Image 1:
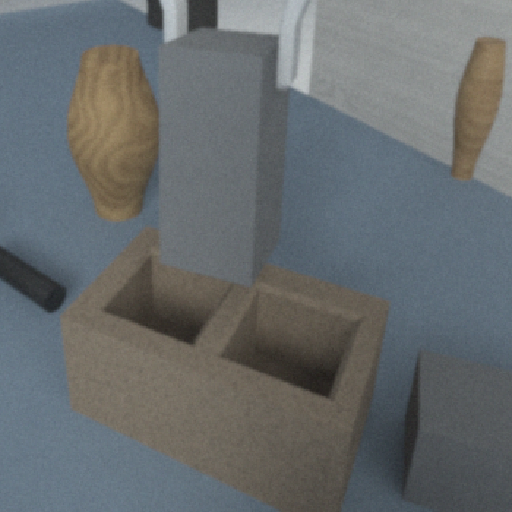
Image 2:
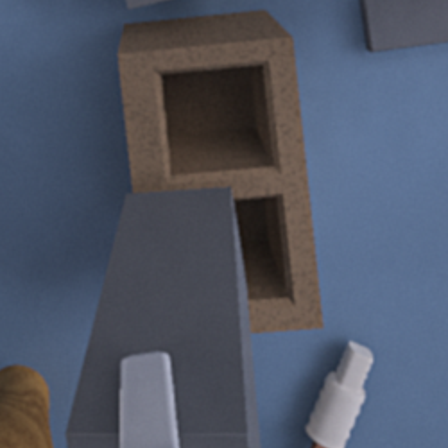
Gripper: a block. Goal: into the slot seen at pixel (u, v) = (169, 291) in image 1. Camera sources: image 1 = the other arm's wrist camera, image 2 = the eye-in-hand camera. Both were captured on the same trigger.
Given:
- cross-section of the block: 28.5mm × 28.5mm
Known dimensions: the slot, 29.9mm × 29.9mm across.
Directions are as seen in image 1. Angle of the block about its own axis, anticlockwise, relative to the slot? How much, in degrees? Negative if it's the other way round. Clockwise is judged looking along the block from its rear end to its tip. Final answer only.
3

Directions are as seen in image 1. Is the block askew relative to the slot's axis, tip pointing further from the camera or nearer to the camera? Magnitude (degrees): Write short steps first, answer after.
If it were straight, the block would be seen about 52° from end-on
It's seen about 59° from end-on
Its rear end leans 59 - 52 = 7° further from the camera, so its tip points nearer to the camera
So: 7° nearer

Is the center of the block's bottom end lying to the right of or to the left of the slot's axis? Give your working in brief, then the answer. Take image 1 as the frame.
Tip at [221, 251], slot at [169, 291]
Gap along the axis ≈ 10.5 mm
Pushed straight in, it lands at [221, 278]
Its miss has a component of 51.5 px to the right
Scale that way ≈ 3.21 px/mm
Offset = 51.5 / 3.21 = 16.0 mm
So: right

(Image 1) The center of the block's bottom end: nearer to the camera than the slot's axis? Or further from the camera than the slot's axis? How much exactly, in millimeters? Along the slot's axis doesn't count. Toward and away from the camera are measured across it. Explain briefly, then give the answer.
Image 1: tip at [221, 251], slot at [169, 291]
Image 2: tip at [185, 240], slot at [231, 254]
Let g be the gap along the axis, d the offset away from image 1's camera, and s the offset to the right in image 1
s ≈ 16.0 mm
In image 1 it looks 11.4 mm out along the axis: 0.75 g + 0.66 d - 0.04 s = 11.4
In image 2 it looks -11.2 mm across the axis (right is positive): -0.94 d - 0.33 s = -11.2
Solving: g = 10.5 mm, d = 6.3 mm
So: 6.3 mm further
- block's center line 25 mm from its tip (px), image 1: [224, 177]
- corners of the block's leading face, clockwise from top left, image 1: [197, 221], [279, 240], [251, 287], [160, 263]
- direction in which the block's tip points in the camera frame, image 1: [0.00, 0.95, 0.32]
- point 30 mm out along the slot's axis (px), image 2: [249, 335]
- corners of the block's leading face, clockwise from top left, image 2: [126, 193], [231, 186], [246, 288], [142, 292]
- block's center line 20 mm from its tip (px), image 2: [182, 296]
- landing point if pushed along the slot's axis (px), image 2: [183, 218]

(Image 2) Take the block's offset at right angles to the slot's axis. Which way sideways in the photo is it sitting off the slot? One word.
left

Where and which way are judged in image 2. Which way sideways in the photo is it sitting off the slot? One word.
left
